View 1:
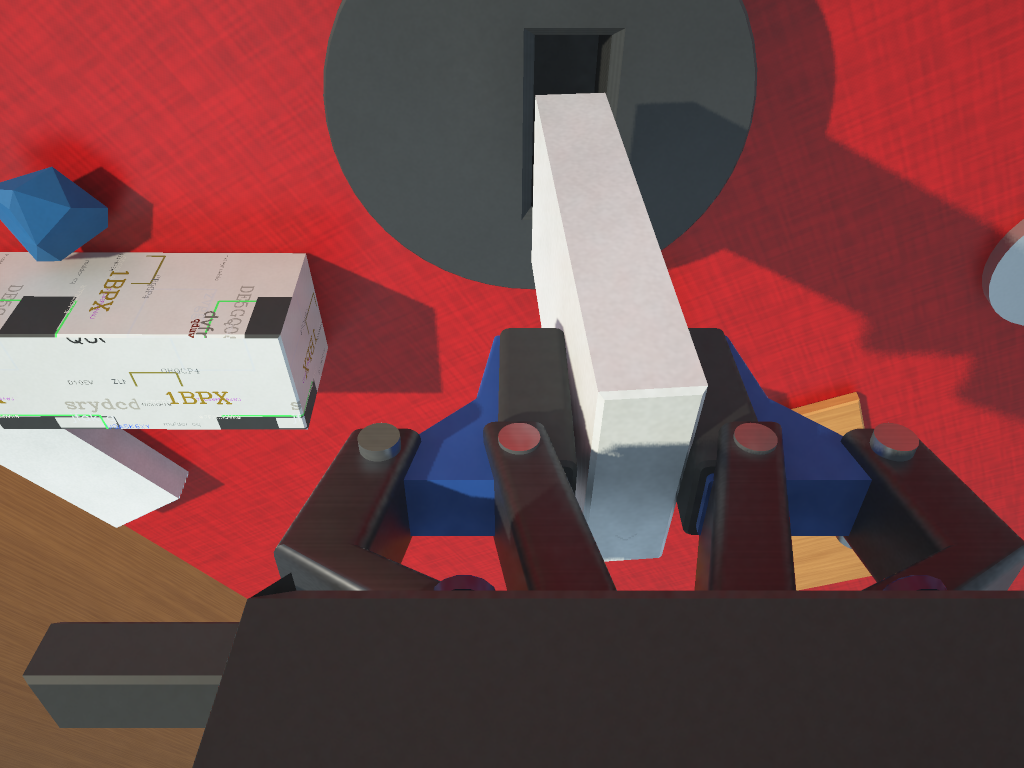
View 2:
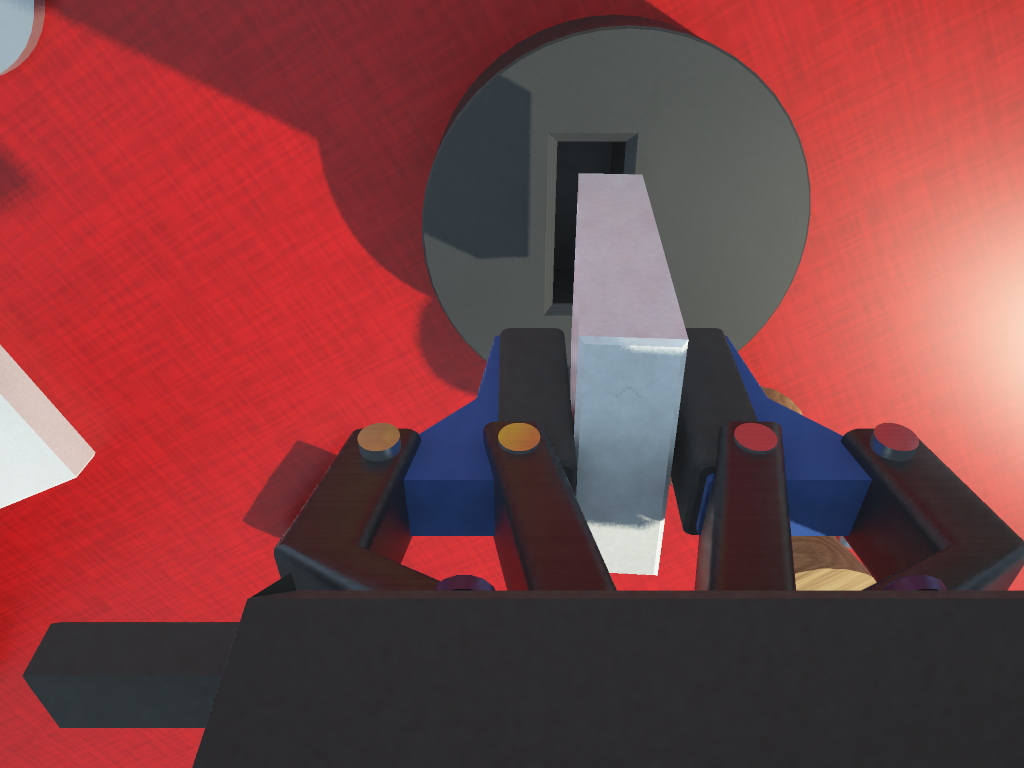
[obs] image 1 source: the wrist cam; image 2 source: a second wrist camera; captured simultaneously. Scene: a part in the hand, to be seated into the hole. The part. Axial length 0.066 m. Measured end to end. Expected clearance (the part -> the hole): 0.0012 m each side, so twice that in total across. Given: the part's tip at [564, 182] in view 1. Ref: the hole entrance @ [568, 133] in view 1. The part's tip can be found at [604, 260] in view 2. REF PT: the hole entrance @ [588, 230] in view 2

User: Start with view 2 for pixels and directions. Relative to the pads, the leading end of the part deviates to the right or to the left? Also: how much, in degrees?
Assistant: Right, 4°
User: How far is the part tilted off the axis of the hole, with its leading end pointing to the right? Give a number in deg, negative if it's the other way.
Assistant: +4
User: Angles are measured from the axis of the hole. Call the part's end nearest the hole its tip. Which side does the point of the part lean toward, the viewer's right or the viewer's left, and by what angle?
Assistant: The viewer's right, 4°
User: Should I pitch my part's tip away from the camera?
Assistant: No.
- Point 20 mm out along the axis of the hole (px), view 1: [574, 189]
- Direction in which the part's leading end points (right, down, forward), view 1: [-0.08, -0.72, 0.69]
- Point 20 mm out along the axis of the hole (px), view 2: [597, 265]
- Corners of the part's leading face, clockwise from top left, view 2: [581, 175], [638, 177], [625, 336], [574, 334]
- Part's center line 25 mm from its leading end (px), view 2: [609, 316]
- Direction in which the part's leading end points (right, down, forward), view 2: [0.08, -0.50, 0.86]
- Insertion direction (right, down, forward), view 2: [0.00, -0.50, 0.86]
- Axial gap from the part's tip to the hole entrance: 17.5 mm
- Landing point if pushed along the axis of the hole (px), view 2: [595, 229]
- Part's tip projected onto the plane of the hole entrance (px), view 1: [560, 133]
